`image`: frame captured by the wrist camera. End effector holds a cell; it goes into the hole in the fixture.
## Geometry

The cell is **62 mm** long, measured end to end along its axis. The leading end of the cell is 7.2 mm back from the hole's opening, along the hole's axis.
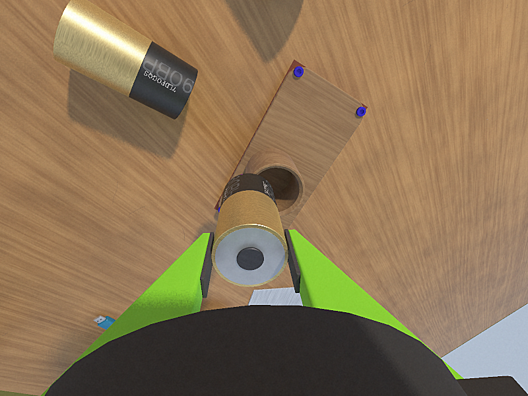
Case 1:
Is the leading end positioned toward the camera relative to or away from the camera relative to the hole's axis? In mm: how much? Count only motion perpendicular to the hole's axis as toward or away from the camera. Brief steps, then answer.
Leading end at (248, 197), hole at (275, 192)
Gap along the axis ≈ 7.2 mm
Pushed straight in, it lands at (248, 192)
Its miss has a component of 3.5 px toward the camera
Scale that way ≈ 1.34 px/mm
Offset = 3.5 / 1.34 = 2.6 mm
Final answer: 2.6 mm toward
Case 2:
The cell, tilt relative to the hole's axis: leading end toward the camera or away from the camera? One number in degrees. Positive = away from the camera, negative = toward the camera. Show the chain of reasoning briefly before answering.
Leading end at (248, 197)
50 mm back along its center line: (249, 242)
If it were straight, that would be at (249, 243)
The difference has a component of 1.2 px toward the camera
At about 1.78 px/mm, that's 1.2 / 1.78 = 0.7 mm
Its tail end leans asin(0.7 / 50) = 1° that way, so its leading end points away from the camera
Final answer: 1
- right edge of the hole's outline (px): (300, 188)
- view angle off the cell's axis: 25°
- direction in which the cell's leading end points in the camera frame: [-0.06, -0.40, 0.92]
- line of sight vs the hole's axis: 26°
